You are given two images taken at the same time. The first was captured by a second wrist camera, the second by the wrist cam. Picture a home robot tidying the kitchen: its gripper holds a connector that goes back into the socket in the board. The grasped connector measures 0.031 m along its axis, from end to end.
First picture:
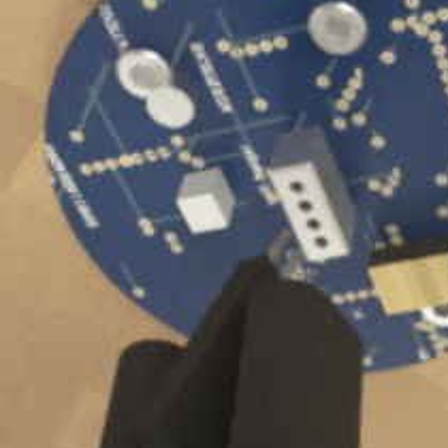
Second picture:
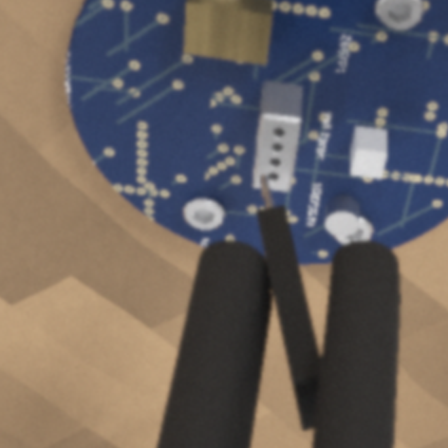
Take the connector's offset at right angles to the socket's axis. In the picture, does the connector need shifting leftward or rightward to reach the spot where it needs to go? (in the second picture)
It needs shifting rightward.
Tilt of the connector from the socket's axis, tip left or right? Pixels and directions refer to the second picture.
left
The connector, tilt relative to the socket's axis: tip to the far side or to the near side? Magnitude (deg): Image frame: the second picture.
5° to the near side
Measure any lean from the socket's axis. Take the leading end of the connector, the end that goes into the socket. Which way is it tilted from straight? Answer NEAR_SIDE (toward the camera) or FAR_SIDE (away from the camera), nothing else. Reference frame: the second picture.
NEAR_SIDE
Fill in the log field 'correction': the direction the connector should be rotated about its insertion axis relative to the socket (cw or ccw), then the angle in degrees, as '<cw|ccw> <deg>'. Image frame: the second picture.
cw 13
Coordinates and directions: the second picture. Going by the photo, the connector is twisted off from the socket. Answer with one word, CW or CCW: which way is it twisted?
CCW
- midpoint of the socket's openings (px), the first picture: (309, 215)
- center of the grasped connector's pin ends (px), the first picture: (305, 261)
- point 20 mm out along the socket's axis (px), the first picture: (281, 343)
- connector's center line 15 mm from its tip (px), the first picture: (249, 355)
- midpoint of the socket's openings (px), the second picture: (276, 155)
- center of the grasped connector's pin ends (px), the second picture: (267, 197)
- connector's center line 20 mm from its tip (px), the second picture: (295, 325)
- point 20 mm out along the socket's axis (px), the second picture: (270, 265)
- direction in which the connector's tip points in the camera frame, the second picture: [-0.25, -0.81, 0.52]
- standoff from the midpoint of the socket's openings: 8.0 mm
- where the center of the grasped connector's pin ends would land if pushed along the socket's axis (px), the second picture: (269, 155)
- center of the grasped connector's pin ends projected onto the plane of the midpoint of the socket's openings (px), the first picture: (315, 213)
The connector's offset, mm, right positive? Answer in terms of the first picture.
0.7 mm
